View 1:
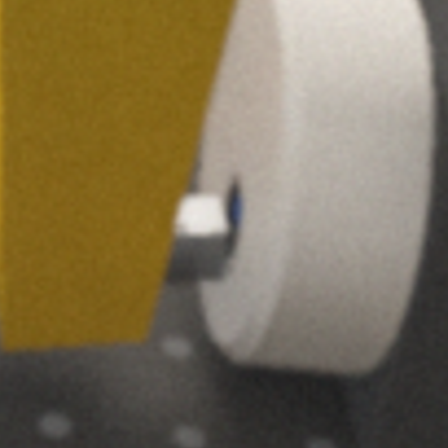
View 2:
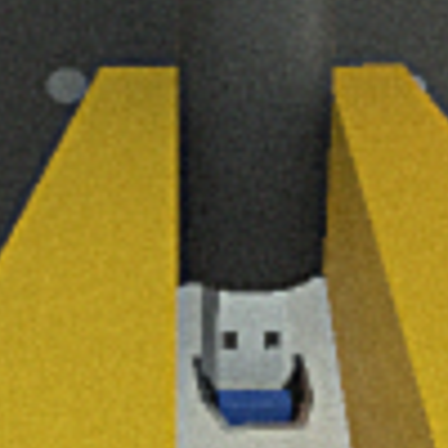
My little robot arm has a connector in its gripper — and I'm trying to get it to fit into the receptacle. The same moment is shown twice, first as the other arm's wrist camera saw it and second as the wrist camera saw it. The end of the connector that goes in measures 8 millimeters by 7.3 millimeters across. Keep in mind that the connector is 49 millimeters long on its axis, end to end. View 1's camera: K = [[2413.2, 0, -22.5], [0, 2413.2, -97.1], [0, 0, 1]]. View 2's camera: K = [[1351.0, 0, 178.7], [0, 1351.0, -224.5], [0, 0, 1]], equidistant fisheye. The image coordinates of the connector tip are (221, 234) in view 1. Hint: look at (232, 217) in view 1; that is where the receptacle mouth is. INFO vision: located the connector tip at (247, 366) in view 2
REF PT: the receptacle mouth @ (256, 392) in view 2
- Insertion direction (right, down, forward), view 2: [-0.11, 0.94, 0.32]
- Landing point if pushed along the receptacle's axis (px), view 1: (229, 235)
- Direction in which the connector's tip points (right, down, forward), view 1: [0.99, -0.05, 0.11]
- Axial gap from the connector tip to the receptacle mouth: 1 mm
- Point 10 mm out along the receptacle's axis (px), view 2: (272, 310)
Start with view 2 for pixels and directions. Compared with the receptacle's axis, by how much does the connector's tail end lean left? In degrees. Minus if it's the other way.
7
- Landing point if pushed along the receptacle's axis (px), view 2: (246, 374)
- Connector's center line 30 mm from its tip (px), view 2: (255, 67)
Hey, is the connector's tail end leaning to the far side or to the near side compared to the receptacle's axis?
Far side
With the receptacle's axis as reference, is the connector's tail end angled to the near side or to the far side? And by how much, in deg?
Far side, 6°
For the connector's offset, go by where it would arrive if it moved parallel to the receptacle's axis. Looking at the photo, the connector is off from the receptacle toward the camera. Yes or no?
No
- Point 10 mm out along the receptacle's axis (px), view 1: (151, 209)
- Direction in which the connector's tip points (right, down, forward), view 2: [0.00, 0.98, 0.21]
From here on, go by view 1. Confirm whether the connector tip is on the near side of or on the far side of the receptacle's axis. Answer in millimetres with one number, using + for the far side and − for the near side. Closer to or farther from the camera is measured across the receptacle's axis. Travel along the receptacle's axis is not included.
1
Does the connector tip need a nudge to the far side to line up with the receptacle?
No
